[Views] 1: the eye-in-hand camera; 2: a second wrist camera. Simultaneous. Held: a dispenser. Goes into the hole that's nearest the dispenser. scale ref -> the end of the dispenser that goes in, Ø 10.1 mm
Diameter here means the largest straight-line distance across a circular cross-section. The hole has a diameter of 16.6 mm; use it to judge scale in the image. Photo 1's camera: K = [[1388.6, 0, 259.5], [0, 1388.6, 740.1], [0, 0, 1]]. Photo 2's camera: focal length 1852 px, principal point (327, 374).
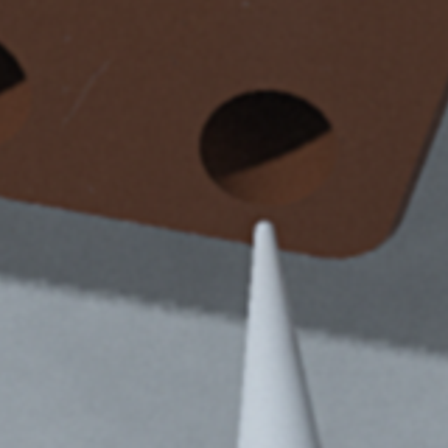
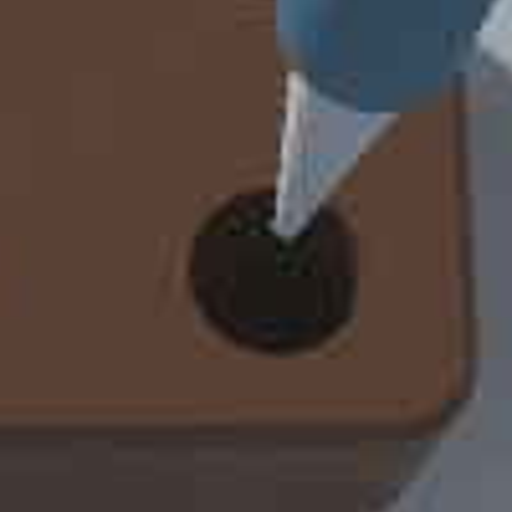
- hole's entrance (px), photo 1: (268, 149)
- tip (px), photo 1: (264, 229)
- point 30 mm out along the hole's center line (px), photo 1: (260, 340)
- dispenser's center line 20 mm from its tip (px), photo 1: (273, 360)
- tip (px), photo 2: (286, 227)
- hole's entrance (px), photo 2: (276, 270)
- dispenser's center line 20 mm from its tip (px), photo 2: (323, 137)
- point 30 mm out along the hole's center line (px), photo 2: (302, 156)
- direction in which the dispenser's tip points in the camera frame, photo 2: [-0.17, 0.27, 0.95]
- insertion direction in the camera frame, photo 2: [-0.10, 0.25, 0.96]
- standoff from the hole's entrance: 13.0 mm
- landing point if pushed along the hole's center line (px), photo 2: (275, 271)
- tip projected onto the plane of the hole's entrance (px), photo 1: (267, 150)
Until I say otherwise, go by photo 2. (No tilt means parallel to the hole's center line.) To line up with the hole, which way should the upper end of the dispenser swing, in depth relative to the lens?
Toward the lens
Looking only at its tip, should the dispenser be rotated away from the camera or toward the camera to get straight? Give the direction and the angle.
Away from the camera, 2°
